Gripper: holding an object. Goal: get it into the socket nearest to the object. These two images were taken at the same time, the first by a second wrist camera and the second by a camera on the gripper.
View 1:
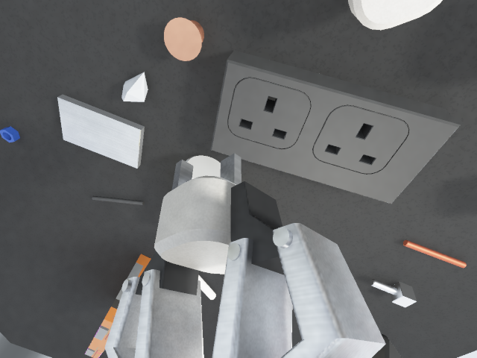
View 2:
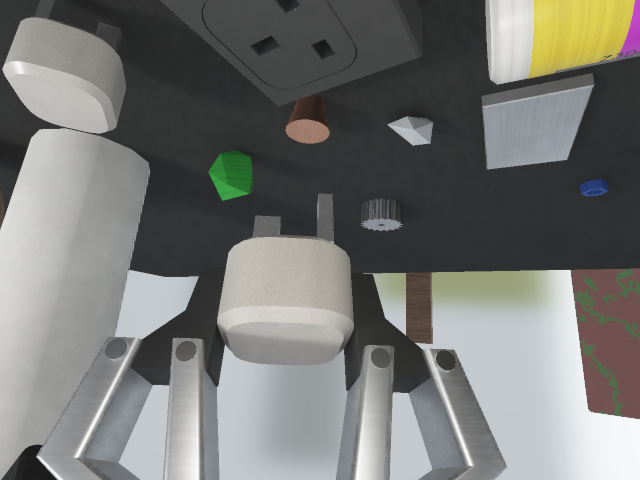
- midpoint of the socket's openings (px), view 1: [266, 115]
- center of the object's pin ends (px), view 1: [218, 165]
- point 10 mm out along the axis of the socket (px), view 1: [264, 123]
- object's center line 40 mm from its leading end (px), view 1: [214, 257]
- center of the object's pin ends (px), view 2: [291, 219]
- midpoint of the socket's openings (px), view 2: [282, 38]
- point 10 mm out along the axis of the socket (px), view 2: [279, 63]
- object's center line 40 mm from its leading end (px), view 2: [285, 343]
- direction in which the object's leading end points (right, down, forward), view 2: [0.02, -0.81, 0.58]
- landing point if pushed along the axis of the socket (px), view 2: [306, 67]
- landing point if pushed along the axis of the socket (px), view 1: [243, 108]
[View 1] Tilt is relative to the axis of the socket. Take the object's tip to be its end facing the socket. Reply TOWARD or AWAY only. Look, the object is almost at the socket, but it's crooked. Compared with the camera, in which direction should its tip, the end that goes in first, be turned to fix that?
AWAY
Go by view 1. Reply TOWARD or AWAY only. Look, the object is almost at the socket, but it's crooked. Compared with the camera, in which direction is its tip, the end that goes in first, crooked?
TOWARD
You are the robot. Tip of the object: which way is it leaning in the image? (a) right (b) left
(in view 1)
b
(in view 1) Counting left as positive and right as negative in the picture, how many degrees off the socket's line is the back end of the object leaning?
-15°
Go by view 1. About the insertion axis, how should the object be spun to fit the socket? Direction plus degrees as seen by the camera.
CCW 36°
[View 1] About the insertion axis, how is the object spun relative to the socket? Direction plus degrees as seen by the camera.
CW 36°
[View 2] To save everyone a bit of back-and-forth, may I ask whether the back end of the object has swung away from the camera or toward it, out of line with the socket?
Toward
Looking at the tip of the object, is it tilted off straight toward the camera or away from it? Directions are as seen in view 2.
Away
